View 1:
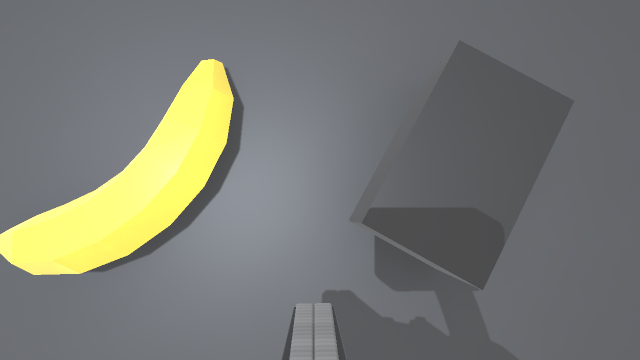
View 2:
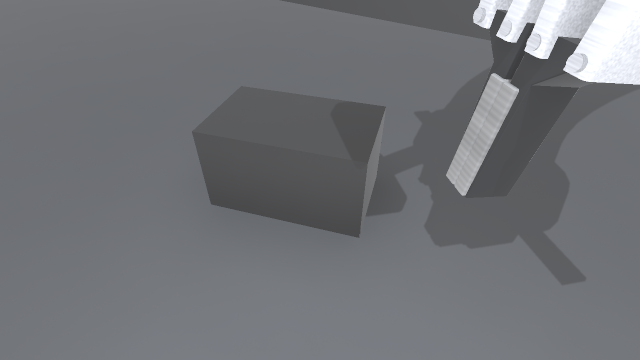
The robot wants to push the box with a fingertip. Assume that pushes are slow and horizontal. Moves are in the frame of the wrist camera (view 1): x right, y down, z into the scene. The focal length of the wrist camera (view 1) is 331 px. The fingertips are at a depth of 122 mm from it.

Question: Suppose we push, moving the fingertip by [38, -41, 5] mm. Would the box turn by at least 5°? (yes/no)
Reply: no
